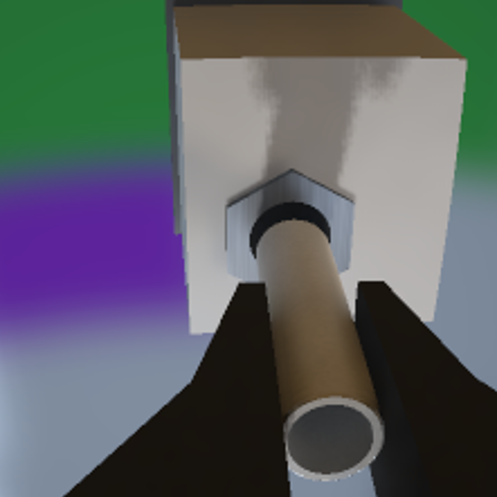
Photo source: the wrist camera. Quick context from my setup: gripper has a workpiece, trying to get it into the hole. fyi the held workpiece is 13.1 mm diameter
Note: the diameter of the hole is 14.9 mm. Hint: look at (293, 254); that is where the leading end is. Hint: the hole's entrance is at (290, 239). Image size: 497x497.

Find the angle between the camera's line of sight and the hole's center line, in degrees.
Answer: 29.3
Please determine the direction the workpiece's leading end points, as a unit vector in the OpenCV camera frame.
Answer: [0.02, -0.49, 0.87]
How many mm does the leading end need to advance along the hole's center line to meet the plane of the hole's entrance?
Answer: 5.7 mm
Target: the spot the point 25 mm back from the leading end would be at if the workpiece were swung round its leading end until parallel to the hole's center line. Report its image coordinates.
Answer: (319, 336)
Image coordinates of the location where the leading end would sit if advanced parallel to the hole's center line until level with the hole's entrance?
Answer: (288, 239)
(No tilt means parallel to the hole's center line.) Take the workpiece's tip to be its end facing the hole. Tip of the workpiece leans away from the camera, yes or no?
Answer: Yes
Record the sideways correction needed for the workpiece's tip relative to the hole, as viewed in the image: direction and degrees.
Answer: Left, 2.5°
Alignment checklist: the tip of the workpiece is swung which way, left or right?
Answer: right
